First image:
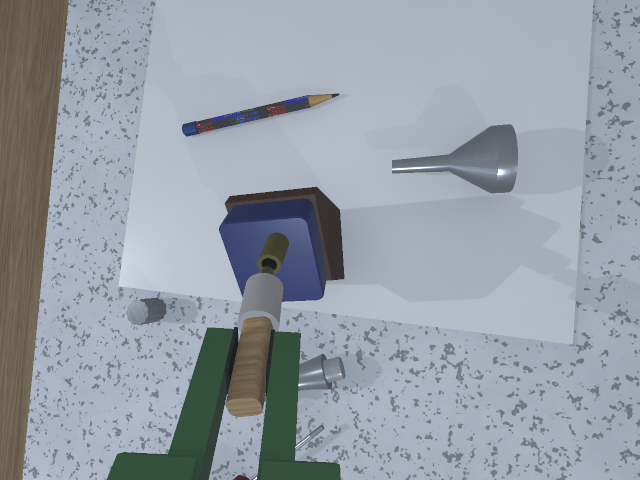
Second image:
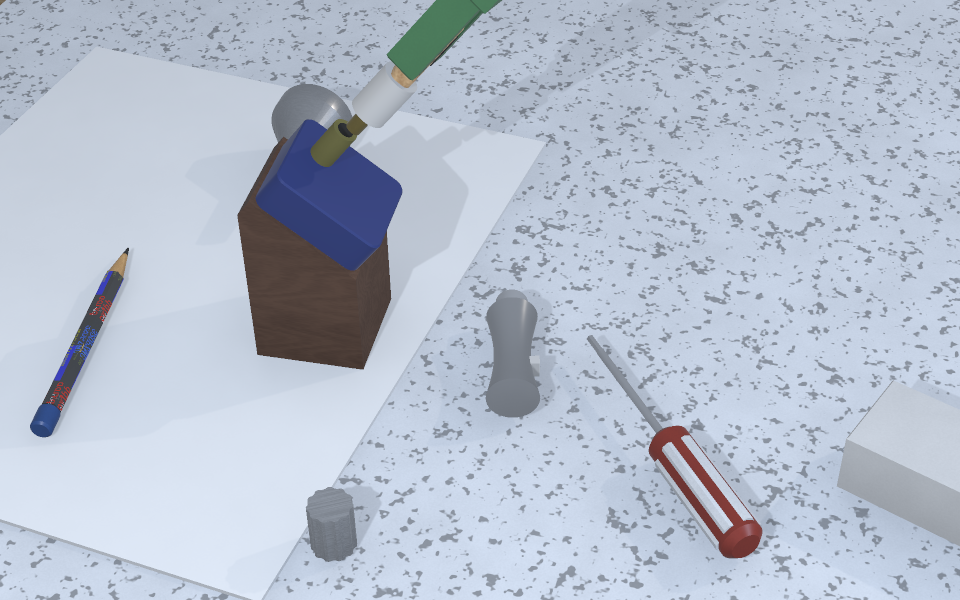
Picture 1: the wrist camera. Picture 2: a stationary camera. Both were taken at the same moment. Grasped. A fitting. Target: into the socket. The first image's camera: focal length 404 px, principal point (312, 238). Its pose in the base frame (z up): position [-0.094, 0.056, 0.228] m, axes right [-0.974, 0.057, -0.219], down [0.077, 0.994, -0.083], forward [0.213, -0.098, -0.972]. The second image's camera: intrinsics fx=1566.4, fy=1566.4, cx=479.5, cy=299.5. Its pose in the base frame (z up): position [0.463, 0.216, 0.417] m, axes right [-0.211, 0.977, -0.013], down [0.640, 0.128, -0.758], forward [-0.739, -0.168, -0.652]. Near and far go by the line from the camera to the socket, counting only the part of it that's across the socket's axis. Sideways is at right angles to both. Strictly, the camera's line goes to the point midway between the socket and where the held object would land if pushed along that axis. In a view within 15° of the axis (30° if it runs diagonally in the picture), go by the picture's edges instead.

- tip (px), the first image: (267, 272)
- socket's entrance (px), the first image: (269, 264)
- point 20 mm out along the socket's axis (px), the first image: (258, 294)
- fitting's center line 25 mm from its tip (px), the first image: (260, 312)
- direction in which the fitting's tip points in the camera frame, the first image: [0.01, -0.55, 0.83]
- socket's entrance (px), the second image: (345, 130)
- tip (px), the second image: (352, 129)
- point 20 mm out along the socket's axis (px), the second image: (372, 100)
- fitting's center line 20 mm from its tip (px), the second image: (382, 97)
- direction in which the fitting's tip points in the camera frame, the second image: [-0.63, 0.58, 0.51]
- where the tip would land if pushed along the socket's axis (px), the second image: (348, 133)
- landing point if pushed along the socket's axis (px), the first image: (268, 268)
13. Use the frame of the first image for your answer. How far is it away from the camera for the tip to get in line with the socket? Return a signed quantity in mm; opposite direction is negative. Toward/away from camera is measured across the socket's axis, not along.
-1.9
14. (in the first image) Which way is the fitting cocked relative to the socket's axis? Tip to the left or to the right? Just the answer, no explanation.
left
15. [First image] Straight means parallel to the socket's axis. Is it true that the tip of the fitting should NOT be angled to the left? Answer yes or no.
yes
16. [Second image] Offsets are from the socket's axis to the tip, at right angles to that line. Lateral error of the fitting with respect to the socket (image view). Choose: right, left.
Right
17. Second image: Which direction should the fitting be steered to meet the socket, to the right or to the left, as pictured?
It should be steered to the left.
